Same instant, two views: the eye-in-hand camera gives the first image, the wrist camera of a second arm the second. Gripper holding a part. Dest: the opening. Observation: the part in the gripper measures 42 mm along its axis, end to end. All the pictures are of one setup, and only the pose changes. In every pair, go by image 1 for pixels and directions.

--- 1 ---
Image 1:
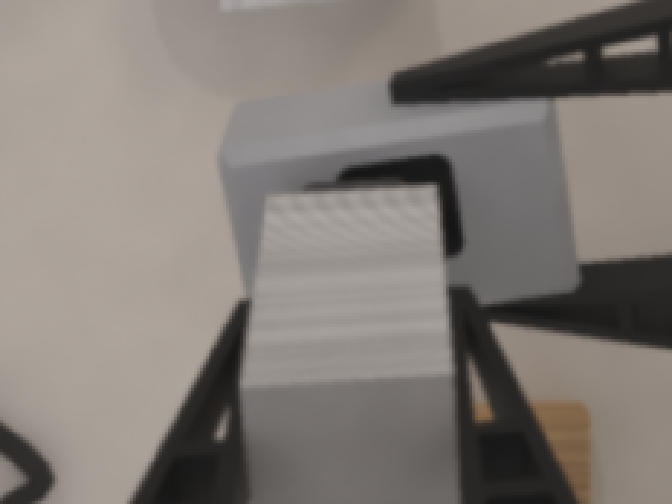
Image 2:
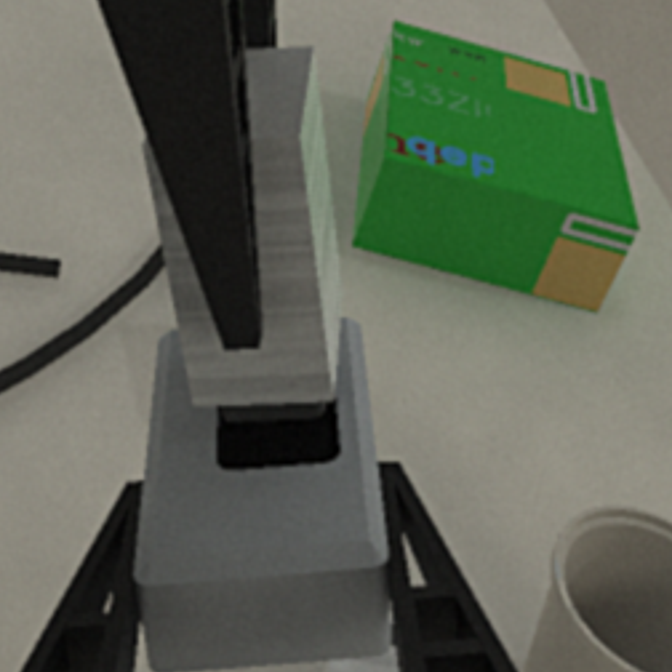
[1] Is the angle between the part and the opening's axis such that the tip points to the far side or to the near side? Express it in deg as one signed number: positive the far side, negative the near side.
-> -3
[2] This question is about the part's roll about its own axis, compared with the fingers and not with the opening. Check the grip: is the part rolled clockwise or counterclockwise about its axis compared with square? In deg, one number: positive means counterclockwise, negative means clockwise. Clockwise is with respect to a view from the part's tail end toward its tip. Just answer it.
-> 0
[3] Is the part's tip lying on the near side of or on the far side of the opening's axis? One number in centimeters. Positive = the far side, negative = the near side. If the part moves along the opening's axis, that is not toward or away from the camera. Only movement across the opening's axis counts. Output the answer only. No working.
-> +0.10
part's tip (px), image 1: [356, 222]
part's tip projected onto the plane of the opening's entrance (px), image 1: [357, 217]

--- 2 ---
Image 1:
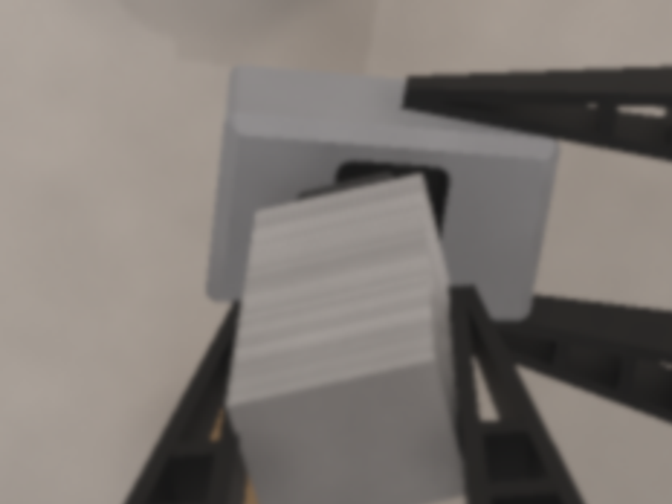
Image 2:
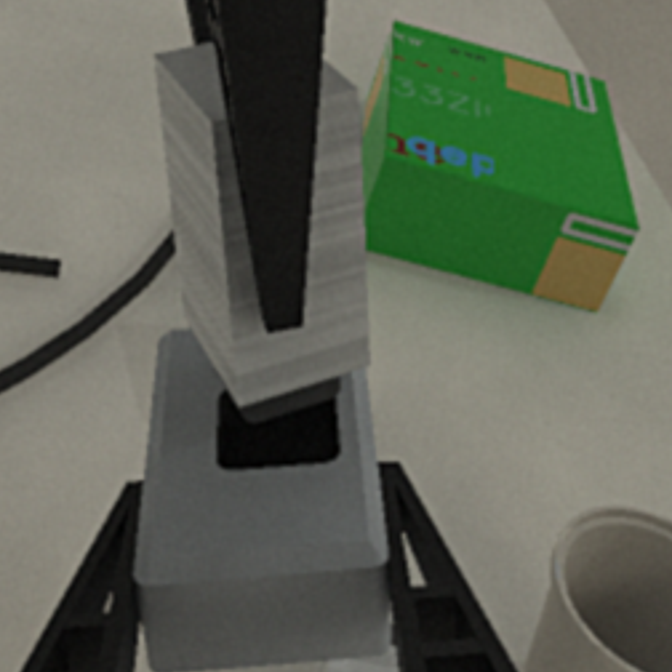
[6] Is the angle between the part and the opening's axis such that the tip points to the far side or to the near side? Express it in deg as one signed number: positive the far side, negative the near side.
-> 0
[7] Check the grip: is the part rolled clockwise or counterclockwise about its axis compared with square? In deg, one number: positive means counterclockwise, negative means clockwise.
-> +10
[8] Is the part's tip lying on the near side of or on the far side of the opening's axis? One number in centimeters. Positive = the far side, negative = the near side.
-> -0.11
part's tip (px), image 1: [355, 222]
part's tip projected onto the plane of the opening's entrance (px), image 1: [354, 210]

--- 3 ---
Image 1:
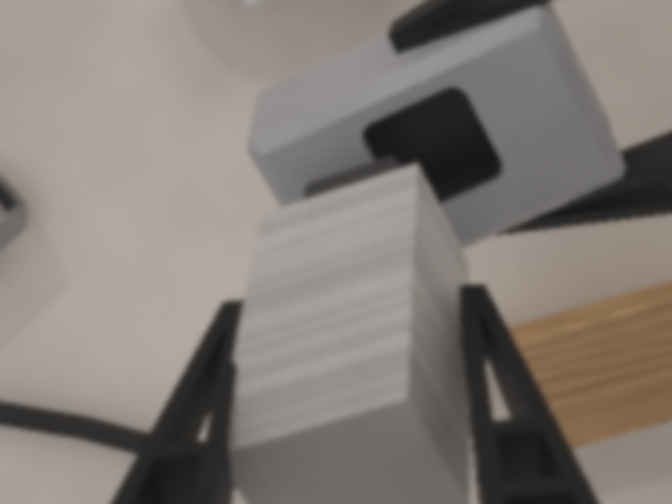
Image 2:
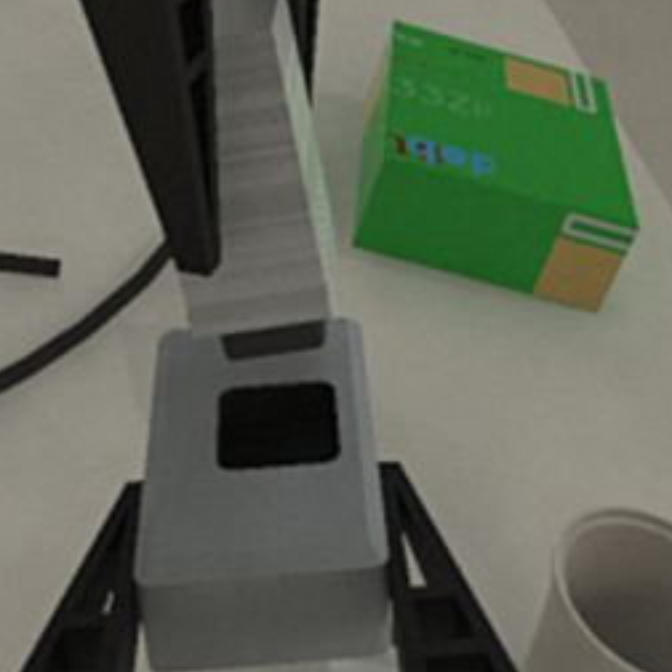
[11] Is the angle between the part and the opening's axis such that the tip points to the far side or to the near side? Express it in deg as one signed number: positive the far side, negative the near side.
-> -10
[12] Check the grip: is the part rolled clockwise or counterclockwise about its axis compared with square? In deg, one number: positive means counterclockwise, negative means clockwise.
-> +21
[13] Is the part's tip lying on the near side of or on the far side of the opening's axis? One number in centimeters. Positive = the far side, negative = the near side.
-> +0.30
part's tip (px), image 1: [369, 204]
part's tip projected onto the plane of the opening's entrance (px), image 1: [369, 175]
